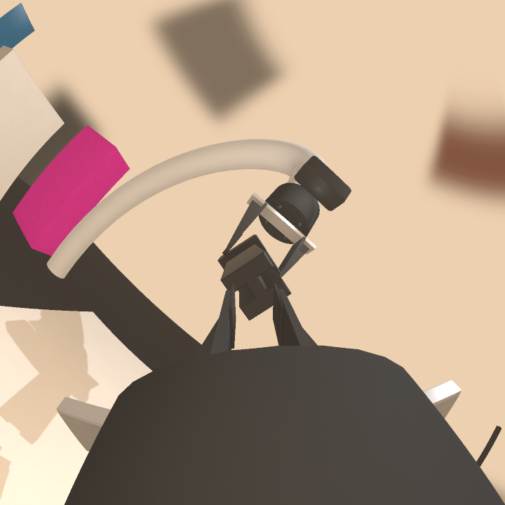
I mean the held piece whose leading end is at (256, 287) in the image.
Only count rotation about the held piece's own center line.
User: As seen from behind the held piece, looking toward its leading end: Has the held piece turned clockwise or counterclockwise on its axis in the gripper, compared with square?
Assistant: Counterclockwise

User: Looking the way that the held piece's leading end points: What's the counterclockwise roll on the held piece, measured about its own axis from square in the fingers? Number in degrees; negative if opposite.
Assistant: 16

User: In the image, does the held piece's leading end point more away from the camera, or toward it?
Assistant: Toward

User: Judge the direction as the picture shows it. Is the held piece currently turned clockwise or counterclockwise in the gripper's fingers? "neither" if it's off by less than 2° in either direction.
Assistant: Clockwise
